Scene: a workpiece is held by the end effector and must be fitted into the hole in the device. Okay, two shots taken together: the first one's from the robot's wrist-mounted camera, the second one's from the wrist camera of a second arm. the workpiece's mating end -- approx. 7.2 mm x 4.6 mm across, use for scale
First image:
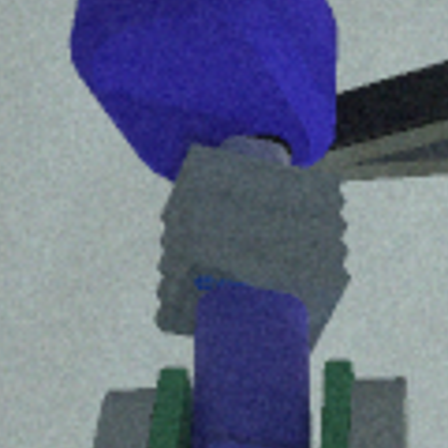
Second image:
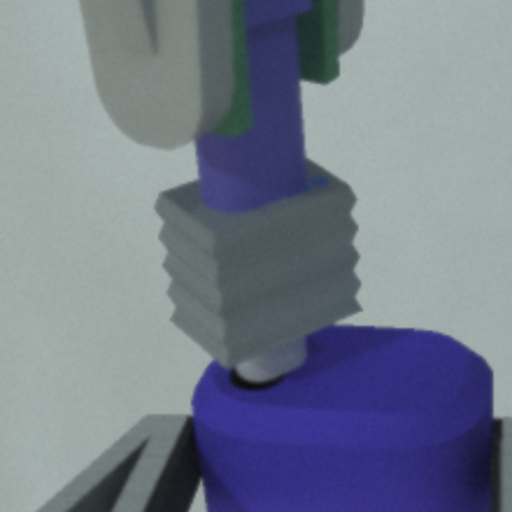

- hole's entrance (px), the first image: [252, 155]
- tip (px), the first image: [253, 154]
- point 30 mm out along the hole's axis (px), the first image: [231, 424]
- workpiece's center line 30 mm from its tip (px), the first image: [251, 413]
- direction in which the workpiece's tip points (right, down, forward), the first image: [-0.11, -0.59, 0.80]
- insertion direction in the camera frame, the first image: [-0.05, -0.64, 0.77]
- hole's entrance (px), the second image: [261, 368]
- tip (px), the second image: [271, 363]
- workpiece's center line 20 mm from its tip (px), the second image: [254, 182]
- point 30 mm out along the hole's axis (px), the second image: [229, 78]
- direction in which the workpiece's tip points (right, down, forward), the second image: [-0.01, 0.81, 0.58]
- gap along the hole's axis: 1.3 mm
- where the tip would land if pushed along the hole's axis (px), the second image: [273, 373]
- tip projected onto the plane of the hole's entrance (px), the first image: [253, 144]
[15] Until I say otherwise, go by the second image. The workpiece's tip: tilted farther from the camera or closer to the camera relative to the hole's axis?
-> farther
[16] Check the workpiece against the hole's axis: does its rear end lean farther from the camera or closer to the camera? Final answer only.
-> closer
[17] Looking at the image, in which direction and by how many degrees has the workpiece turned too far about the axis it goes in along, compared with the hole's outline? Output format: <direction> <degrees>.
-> clockwise 43
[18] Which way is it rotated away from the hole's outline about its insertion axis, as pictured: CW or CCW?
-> CW
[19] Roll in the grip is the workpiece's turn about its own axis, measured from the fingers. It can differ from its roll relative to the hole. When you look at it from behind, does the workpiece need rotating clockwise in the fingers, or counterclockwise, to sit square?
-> counterclockwise
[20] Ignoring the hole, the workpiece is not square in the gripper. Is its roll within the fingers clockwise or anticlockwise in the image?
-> Clockwise
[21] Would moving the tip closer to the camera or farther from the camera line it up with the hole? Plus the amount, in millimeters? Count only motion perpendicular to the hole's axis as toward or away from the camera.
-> farther, 1.2 mm
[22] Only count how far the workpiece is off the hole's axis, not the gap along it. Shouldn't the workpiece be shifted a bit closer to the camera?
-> No
